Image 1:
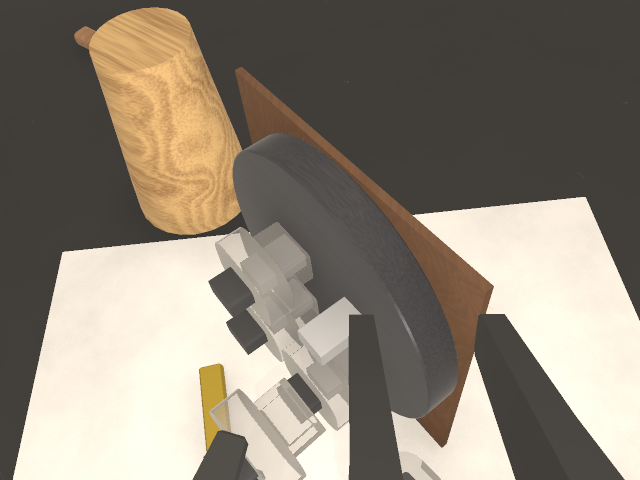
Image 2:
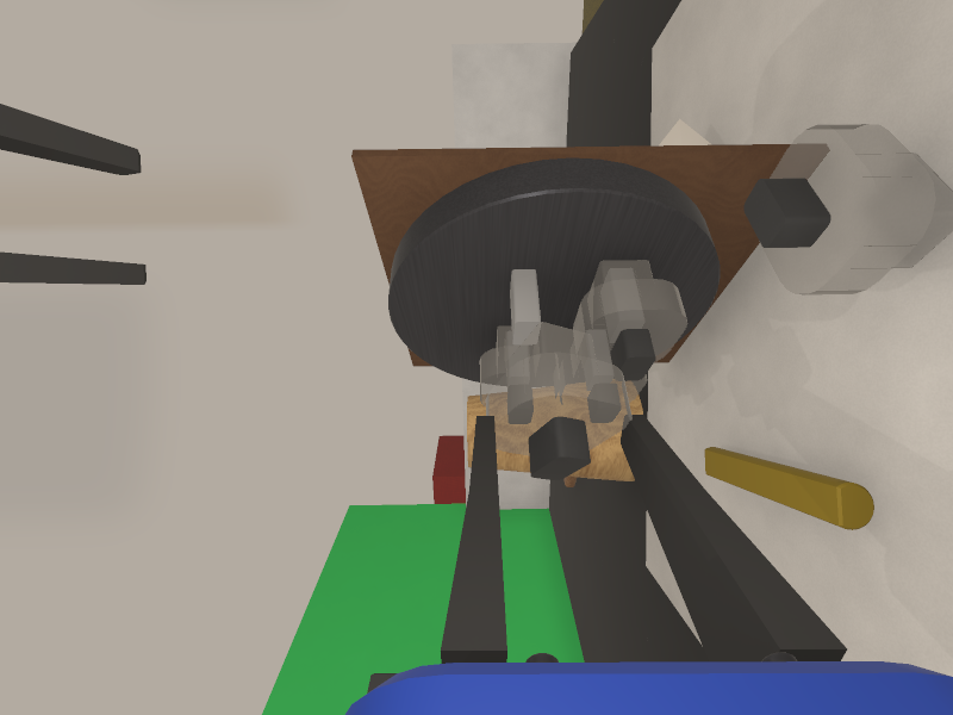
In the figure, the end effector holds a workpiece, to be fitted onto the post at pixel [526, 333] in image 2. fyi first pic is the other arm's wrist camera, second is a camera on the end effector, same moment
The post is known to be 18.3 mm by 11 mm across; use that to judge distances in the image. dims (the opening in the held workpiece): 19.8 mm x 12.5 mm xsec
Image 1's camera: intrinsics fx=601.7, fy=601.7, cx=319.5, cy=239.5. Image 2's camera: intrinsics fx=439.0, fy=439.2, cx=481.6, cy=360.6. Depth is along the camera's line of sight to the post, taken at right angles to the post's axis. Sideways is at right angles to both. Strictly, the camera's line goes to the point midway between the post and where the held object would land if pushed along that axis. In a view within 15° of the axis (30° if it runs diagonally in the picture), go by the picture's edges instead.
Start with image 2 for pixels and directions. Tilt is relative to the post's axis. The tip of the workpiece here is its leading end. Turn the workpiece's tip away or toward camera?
toward
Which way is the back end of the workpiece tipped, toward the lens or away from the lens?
Toward the lens
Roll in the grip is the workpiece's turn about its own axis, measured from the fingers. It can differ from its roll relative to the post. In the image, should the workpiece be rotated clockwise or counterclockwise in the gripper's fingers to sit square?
counterclockwise
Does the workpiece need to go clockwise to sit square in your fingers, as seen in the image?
No
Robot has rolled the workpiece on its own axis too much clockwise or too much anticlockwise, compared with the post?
clockwise
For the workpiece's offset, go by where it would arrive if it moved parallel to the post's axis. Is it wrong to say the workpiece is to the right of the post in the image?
No
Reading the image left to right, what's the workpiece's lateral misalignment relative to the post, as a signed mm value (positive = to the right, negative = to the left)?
+8 mm
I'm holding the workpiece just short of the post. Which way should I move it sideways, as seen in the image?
Left.
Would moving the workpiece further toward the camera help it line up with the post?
No
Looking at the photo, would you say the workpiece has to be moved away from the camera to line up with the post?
Yes
